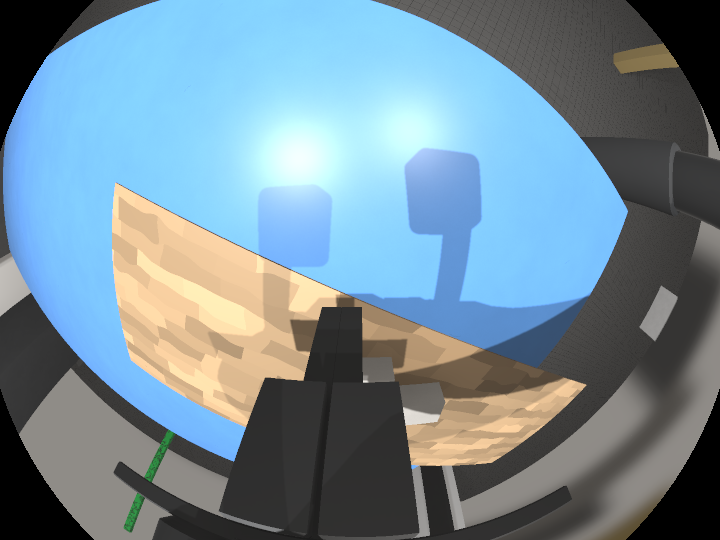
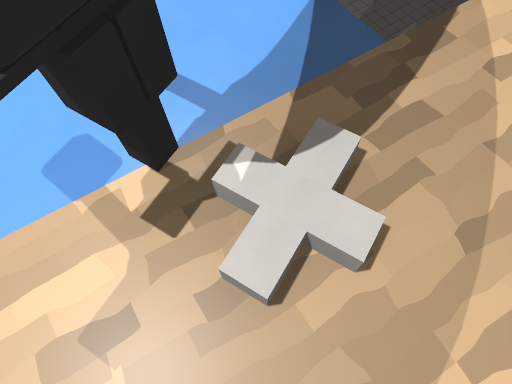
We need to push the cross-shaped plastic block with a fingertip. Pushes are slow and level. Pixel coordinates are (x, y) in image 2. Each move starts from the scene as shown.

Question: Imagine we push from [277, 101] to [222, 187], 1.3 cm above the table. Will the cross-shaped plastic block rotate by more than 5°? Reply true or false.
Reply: true

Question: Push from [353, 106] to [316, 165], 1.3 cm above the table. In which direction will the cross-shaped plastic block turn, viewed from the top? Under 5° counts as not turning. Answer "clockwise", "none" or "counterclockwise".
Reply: none

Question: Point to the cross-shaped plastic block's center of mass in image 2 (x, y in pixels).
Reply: [294, 205]

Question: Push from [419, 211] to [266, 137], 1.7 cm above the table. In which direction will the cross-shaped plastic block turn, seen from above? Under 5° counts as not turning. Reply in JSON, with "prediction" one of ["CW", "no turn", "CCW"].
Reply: {"prediction": "CCW"}

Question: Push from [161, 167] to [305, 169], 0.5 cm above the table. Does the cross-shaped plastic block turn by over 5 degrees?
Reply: Yes.

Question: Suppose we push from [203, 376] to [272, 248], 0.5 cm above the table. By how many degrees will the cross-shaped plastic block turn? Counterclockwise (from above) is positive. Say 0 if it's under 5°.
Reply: 0

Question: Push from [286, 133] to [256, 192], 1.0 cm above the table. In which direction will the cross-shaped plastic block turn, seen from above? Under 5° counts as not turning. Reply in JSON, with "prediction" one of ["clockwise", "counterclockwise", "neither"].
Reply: {"prediction": "counterclockwise"}

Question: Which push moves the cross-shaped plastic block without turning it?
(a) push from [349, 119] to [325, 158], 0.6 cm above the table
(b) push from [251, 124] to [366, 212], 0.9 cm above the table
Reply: (a)

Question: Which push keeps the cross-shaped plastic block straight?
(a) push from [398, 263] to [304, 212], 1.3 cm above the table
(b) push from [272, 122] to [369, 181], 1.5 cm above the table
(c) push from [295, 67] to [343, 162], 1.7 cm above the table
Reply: (a)
